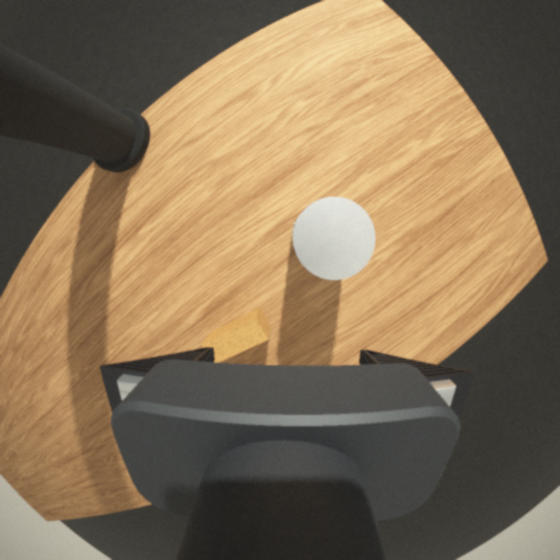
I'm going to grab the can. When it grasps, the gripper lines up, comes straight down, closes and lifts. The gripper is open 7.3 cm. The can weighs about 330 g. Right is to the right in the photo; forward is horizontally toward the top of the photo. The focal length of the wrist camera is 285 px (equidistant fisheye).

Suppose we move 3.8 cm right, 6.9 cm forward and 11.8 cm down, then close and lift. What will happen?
It's held firmly, and lifts cleanly.

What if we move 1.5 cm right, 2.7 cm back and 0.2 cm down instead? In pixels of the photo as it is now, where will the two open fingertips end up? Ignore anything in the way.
[247, 397] and [380, 396]

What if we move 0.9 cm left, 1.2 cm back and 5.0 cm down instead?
[221, 338] and [328, 340]

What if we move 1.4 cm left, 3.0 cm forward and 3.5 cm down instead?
[204, 283] and [326, 284]

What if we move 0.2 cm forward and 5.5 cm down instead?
[234, 316] and [341, 318]
